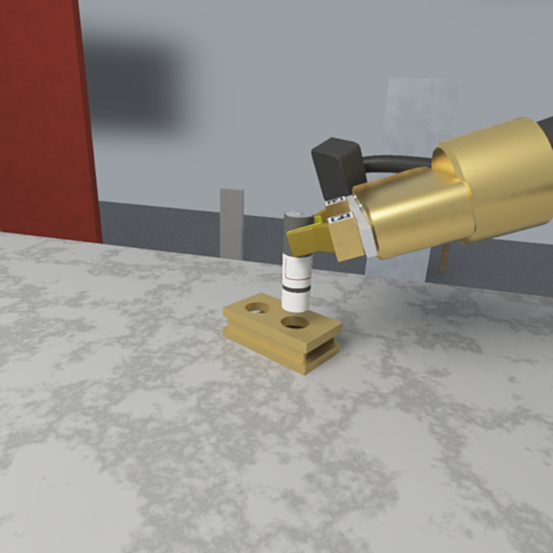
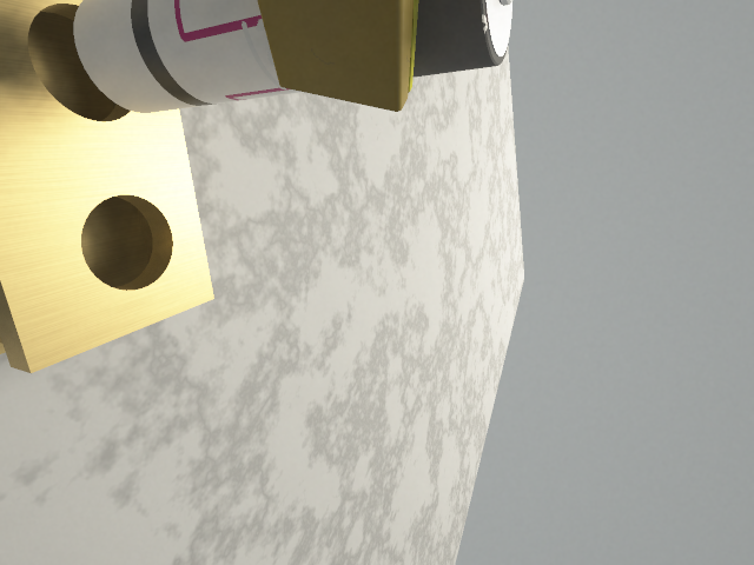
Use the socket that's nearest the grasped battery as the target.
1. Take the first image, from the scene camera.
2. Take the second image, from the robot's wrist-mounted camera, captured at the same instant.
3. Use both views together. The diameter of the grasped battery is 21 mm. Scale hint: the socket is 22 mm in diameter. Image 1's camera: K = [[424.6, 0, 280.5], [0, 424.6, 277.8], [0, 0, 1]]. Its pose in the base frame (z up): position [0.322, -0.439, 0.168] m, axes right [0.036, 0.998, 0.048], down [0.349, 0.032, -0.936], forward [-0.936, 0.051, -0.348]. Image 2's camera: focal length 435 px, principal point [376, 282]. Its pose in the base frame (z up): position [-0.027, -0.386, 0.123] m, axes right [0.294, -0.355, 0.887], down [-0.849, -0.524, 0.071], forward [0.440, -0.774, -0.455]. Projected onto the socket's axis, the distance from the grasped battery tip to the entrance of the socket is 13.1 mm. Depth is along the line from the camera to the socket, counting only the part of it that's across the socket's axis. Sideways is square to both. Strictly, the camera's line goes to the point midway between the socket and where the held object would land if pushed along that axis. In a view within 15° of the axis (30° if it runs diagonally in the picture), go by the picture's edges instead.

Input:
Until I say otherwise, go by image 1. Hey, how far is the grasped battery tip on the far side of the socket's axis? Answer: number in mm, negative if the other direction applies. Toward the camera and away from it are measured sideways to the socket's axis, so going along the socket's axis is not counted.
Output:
0.0
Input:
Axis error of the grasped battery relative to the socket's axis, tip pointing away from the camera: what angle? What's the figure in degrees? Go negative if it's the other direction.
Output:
1
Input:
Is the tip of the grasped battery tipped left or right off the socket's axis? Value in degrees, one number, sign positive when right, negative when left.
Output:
2
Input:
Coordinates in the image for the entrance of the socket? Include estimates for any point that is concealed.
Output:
[294, 322]
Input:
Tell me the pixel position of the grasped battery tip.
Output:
[295, 306]
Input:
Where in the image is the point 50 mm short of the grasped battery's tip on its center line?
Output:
[298, 242]
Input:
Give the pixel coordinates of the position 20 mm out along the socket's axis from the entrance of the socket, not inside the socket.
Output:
[296, 298]
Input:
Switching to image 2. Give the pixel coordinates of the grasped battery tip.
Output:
[129, 55]
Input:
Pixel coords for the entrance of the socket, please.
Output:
[89, 65]
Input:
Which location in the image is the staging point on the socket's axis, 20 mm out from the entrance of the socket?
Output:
[153, 48]
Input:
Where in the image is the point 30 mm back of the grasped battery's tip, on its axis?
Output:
[250, 28]
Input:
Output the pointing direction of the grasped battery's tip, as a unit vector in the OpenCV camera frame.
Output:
[-0.90, -0.08, 0.43]
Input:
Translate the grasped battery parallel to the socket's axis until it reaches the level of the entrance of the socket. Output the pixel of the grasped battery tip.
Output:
[90, 65]
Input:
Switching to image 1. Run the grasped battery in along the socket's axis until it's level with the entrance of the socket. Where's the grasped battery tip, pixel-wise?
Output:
[294, 322]
